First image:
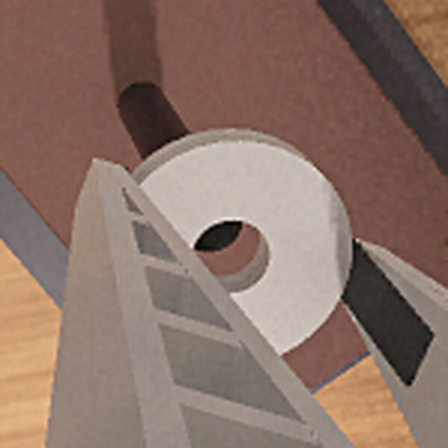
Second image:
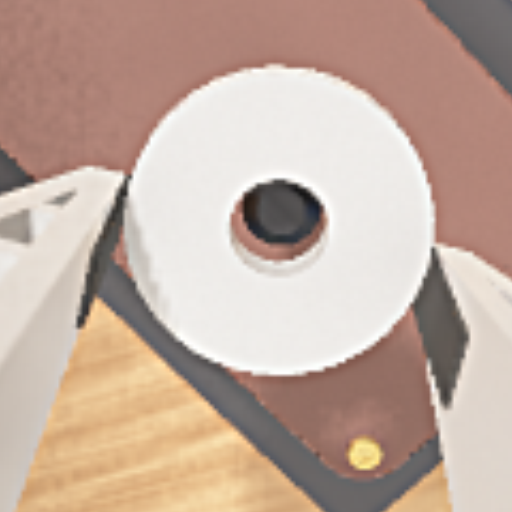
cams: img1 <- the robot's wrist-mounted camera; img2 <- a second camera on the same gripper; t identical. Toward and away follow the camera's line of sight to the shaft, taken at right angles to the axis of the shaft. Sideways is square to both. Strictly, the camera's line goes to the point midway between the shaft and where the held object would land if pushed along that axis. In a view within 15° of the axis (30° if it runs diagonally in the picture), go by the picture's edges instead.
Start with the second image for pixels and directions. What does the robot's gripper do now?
It's lined up and straight, so slide it straight on.
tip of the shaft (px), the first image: (213, 226)
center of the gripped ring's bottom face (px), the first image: (221, 241)
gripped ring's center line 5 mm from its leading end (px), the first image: (230, 257)
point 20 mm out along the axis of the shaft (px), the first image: (252, 292)
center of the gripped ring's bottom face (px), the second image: (278, 214)
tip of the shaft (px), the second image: (281, 211)
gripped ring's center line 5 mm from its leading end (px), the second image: (279, 228)
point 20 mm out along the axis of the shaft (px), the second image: (283, 269)
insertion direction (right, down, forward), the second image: [0.00, -0.18, 0.98]
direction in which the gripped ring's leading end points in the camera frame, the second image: [0.00, -0.18, 0.98]
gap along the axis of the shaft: 3.4 mm
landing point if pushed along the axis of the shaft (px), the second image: (278, 206)
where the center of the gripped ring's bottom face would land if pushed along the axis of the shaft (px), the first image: (215, 231)
